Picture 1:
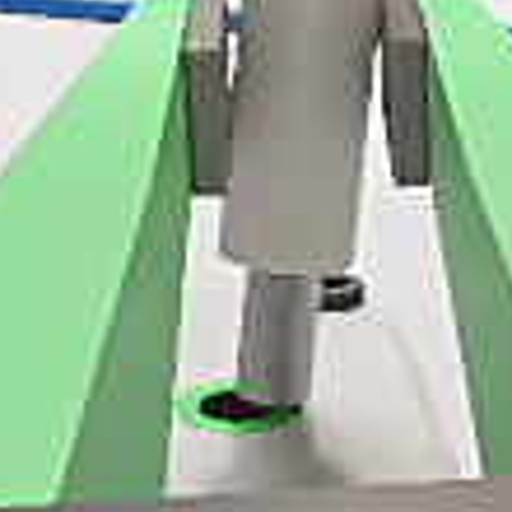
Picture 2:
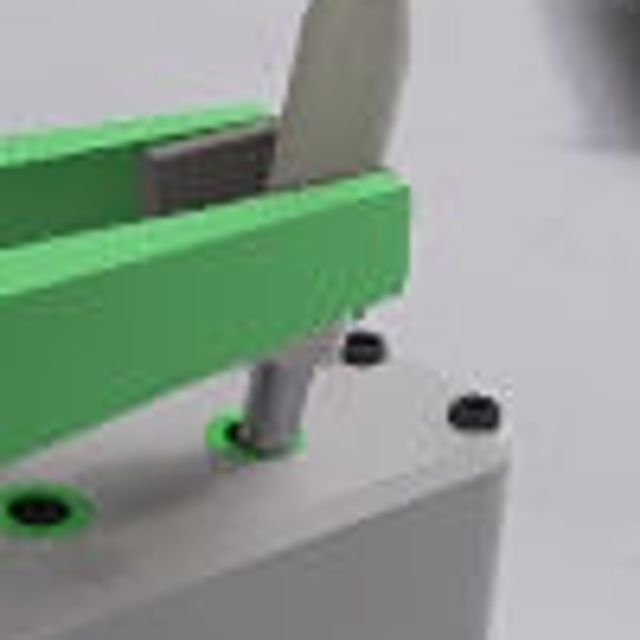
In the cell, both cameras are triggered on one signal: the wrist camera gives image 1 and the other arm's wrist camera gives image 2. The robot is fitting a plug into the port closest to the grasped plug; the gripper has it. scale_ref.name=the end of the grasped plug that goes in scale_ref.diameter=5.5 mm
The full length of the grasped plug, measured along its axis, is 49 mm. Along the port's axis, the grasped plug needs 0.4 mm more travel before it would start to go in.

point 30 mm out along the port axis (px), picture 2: (277, 134)
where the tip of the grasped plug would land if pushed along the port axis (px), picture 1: (271, 408)
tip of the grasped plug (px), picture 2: (265, 443)
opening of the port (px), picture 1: (238, 406)
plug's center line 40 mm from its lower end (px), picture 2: (355, 47)
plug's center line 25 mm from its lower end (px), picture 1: (304, 64)
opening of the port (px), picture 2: (254, 435)
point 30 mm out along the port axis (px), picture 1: (232, 3)
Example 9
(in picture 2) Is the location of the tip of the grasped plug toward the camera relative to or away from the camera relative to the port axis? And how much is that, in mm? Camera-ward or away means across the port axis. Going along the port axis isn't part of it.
toward, 2 mm
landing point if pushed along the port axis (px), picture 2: (265, 447)
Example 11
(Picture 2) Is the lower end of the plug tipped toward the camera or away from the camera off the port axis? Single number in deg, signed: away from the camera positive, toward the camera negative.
1.9
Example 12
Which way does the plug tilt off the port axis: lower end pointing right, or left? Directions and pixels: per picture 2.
left
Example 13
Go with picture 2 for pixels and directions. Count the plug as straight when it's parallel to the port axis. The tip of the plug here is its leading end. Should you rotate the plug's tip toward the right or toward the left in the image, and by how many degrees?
Toward the right, 7.1°
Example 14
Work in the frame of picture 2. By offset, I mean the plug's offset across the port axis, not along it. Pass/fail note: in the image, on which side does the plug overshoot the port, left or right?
Right
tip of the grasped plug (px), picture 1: (271, 403)
